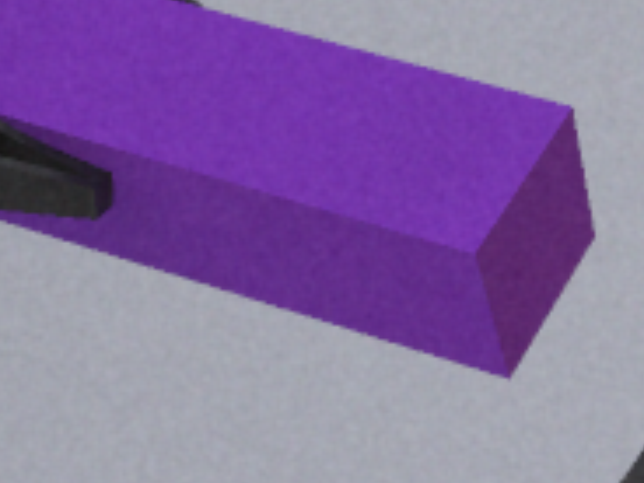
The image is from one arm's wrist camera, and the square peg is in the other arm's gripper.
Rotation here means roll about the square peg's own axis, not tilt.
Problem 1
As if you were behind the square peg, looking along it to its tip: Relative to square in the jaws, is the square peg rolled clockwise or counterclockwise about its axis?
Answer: clockwise
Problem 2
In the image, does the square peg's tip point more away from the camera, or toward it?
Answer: toward
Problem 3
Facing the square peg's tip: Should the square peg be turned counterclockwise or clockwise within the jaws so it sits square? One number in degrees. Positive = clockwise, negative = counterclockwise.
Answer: 12
